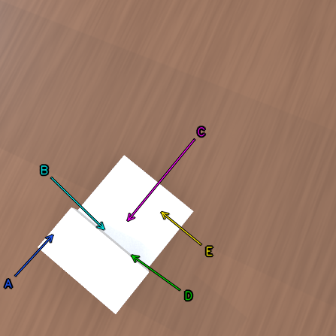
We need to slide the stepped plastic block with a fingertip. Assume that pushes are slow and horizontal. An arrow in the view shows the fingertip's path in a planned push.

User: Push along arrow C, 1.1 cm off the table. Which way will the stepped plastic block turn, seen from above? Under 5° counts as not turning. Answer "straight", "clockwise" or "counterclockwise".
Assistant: straight
